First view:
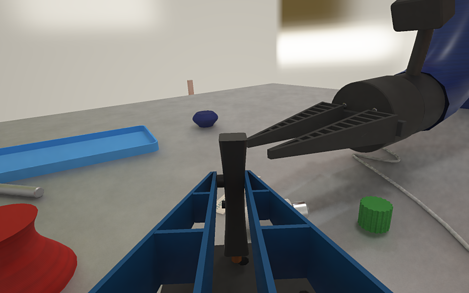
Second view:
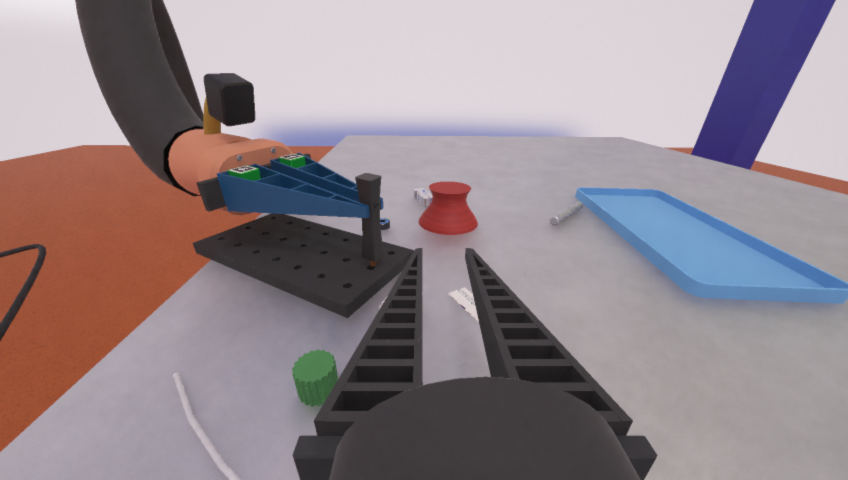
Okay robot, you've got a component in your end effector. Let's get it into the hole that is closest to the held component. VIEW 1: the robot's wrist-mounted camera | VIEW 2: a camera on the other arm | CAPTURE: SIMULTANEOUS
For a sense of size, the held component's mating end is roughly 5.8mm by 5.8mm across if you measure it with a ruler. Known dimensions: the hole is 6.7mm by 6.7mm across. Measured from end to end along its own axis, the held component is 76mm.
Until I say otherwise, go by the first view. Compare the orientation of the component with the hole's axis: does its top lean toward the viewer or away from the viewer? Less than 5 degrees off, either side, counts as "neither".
neither
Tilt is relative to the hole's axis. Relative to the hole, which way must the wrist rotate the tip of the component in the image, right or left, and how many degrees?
Right, 2 degrees
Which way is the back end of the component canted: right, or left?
It's canted right.
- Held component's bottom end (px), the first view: (236, 259)
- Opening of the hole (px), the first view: (242, 260)
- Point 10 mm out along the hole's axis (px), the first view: (242, 247)
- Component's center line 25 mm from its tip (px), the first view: (235, 223)
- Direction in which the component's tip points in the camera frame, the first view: [0.03, 0.95, 0.31]
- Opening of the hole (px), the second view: (371, 267)
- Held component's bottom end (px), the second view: (373, 264)
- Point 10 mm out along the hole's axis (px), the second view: (370, 257)
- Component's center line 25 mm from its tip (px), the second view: (372, 238)
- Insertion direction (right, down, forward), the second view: [-0.01, 0.88, 0.47]
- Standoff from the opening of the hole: 1 mm
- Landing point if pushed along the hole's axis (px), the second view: (373, 265)
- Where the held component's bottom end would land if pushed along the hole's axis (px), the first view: (236, 261)
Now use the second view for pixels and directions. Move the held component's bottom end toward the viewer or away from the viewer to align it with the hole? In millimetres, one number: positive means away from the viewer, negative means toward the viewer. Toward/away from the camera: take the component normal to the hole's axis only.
-3
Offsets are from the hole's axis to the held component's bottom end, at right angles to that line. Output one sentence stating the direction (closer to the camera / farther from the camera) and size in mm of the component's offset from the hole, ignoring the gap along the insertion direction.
The component is 3 mm farther from the camera.
